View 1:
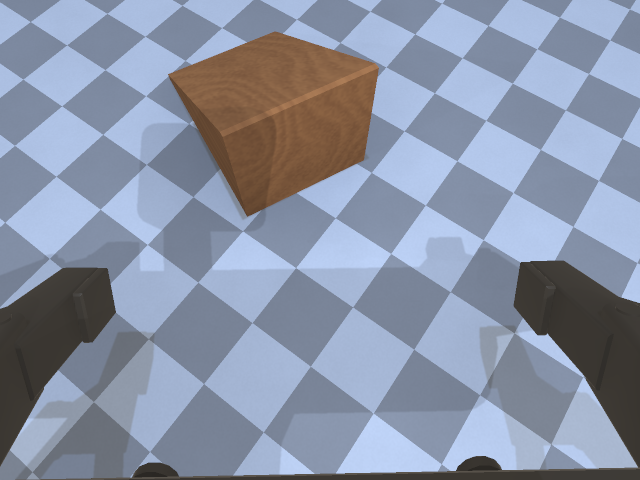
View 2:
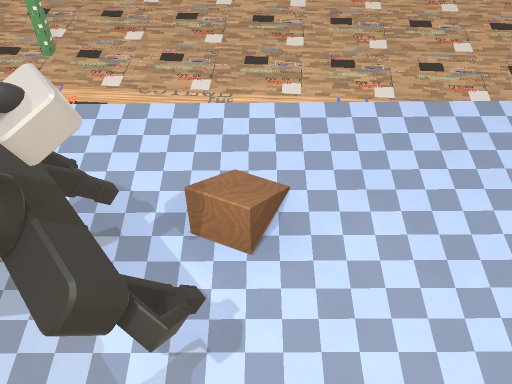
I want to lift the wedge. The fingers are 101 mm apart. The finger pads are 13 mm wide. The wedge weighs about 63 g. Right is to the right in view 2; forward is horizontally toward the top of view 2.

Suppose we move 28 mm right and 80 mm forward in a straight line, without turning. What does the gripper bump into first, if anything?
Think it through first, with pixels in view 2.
Path of the gripper's tip: (149, 242) to (201, 160)
Height above the table: 45 mm to 45 mm
After 72 mm, a finger hits the wedge at (237, 205).
Answer: The wedge
